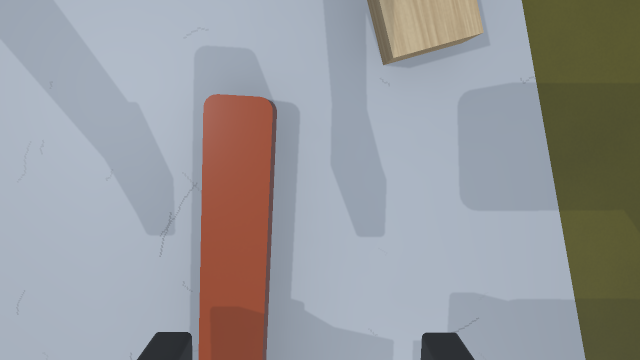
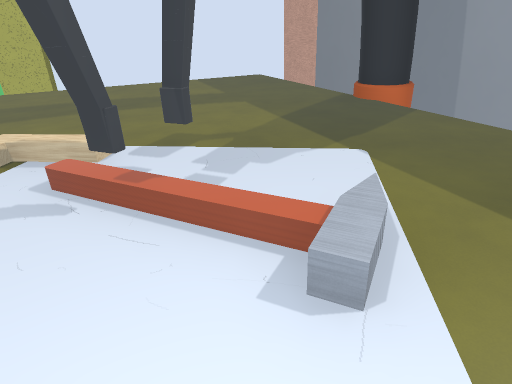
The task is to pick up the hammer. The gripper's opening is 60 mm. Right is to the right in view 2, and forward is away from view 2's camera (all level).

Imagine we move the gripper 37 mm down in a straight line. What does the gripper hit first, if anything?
The hammer
